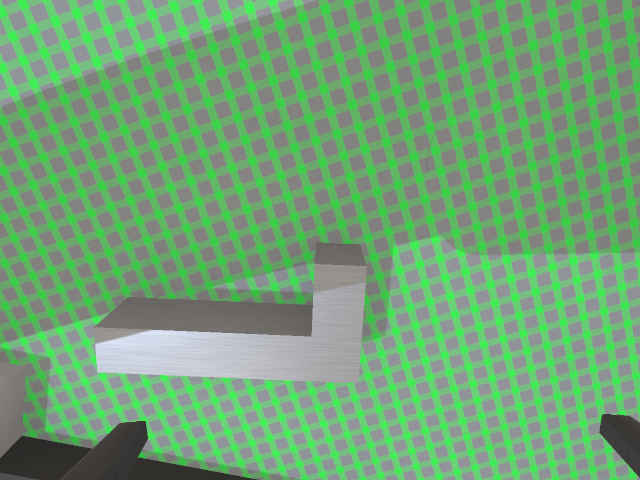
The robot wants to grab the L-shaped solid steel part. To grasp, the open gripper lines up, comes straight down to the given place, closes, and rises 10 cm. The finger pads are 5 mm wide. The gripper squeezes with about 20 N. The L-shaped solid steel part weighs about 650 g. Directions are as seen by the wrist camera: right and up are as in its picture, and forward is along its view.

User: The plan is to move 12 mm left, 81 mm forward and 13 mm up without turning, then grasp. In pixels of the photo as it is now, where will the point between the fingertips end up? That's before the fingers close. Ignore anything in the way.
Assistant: (321, 314)

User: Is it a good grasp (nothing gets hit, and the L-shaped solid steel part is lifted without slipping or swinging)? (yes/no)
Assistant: no

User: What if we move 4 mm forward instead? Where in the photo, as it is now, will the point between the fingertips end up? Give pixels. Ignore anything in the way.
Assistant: (370, 420)

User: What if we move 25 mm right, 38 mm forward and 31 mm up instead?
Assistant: (436, 278)
